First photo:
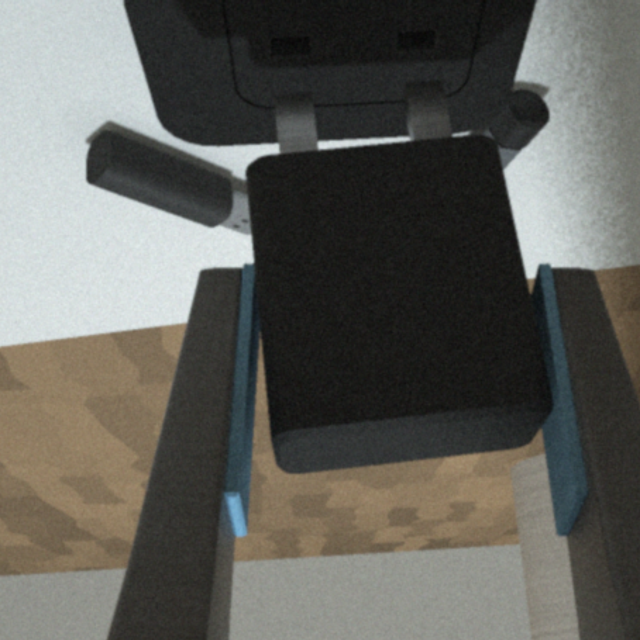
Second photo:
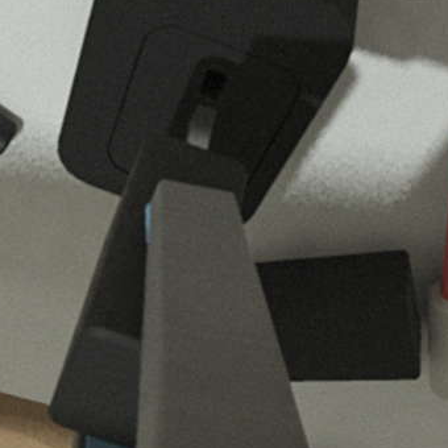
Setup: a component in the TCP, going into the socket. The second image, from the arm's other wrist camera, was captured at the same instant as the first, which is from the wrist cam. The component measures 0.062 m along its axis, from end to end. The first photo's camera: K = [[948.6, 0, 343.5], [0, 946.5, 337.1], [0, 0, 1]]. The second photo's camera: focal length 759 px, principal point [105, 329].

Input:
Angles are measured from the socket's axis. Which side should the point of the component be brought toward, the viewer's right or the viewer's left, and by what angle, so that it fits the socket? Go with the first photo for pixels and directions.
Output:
The viewer's right, 3°

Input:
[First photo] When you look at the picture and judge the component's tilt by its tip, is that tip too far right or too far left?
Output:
The tip is too far left.

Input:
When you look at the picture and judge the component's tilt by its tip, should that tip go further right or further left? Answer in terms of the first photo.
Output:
The tip should go further right.
